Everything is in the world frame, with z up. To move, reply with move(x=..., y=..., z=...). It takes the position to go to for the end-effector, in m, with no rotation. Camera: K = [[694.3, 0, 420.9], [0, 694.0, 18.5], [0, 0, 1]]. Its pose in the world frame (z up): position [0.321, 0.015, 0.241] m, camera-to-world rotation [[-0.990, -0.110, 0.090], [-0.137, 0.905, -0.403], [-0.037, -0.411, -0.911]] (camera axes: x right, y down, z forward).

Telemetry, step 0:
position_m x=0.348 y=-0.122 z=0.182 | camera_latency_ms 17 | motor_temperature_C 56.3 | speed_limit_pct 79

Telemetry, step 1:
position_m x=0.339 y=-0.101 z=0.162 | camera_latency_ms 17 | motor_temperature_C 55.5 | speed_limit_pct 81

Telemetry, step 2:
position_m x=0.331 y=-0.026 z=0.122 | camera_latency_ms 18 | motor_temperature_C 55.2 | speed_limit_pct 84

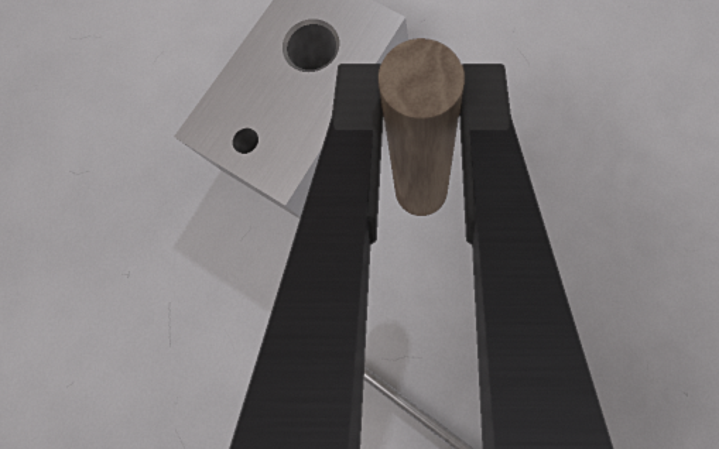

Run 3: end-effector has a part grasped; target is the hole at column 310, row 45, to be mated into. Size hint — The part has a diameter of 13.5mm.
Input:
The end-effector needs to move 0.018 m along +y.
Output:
move(x=0.331, y=-0.008, z=0.122)
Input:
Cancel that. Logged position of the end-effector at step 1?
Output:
x=0.339 y=-0.101 z=0.162
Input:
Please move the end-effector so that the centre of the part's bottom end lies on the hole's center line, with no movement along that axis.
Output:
move(x=0.372, y=-0.068, z=0.122)
